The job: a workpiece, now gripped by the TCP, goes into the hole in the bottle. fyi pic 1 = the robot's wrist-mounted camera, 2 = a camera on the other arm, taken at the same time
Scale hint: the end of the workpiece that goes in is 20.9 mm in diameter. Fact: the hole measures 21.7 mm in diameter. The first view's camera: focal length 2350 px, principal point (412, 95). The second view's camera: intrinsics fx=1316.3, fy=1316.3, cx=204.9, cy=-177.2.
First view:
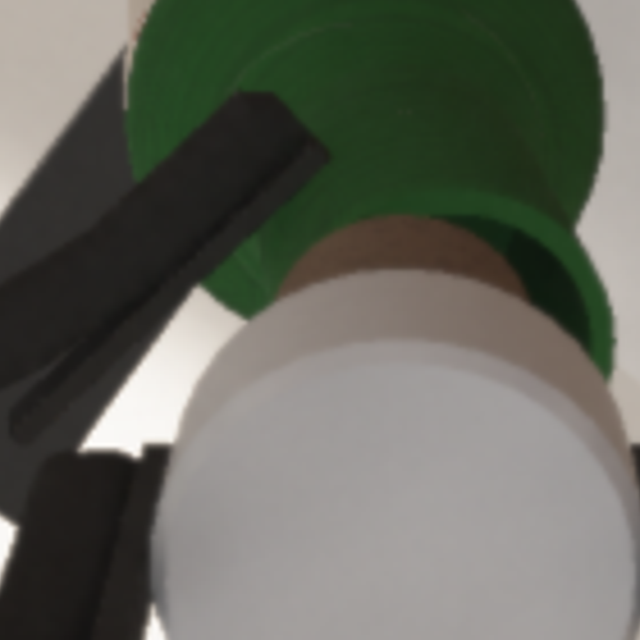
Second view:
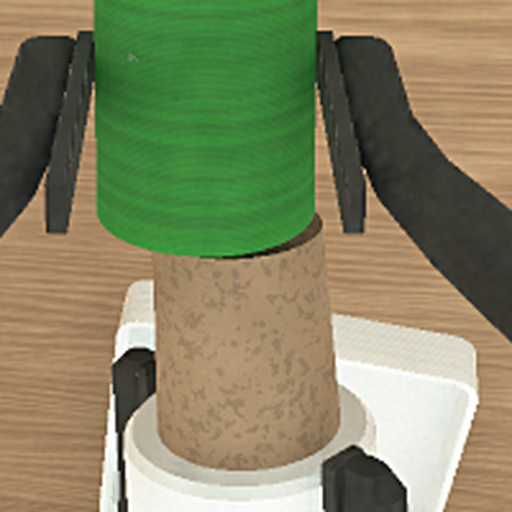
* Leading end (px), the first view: (401, 342)
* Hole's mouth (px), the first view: (447, 352)
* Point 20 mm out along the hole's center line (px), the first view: (485, 464)
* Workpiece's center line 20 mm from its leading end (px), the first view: (401, 459)
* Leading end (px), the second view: (237, 226)
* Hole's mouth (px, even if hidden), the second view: (205, 205)
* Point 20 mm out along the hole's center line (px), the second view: (205, 364)
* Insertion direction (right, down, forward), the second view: [0.00, -0.99, -0.15]
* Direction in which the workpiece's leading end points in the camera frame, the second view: [-0.06, -1.00, -0.06]
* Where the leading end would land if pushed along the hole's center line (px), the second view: (237, 211)
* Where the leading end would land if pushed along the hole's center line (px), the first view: (399, 333)
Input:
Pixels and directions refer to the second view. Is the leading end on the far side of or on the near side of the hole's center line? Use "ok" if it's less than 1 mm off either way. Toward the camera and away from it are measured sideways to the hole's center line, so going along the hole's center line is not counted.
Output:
Near side
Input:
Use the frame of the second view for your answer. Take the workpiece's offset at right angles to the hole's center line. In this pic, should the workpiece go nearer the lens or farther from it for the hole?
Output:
Farther
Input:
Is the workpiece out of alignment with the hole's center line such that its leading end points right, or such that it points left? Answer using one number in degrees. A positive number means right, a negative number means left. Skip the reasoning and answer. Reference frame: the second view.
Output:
-3.5
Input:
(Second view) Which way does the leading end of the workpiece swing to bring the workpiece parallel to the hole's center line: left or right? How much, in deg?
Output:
3.5° right
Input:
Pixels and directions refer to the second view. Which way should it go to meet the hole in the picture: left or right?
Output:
Left
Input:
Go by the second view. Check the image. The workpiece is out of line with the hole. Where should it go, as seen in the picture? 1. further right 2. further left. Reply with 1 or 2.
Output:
2
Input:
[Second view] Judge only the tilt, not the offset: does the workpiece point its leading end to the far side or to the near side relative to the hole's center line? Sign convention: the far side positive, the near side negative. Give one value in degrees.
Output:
5.3
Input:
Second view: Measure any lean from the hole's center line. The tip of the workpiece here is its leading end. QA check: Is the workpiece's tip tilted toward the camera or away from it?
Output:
The tip is tilted 5.3° away from the camera.
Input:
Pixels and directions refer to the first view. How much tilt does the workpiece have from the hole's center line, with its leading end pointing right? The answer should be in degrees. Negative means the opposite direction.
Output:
6.3
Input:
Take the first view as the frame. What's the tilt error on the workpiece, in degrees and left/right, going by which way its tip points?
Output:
6.3° right
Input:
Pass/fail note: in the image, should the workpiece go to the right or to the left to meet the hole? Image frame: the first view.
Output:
To the right
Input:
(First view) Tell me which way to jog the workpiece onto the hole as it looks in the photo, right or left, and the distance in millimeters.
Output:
Right, 3 millimeters
